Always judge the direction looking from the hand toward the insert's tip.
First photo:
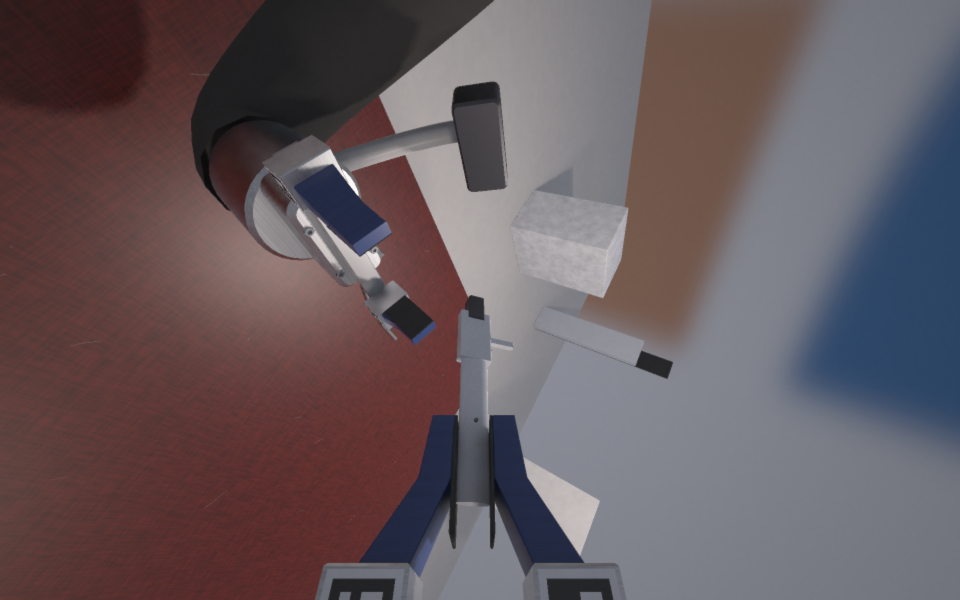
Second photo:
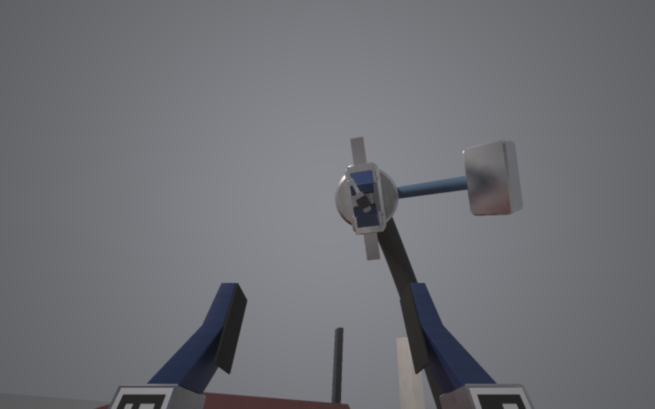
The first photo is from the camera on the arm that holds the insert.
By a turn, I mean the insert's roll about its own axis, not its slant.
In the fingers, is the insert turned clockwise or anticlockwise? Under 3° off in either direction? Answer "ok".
Clockwise

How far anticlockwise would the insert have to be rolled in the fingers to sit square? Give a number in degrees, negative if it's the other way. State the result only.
20
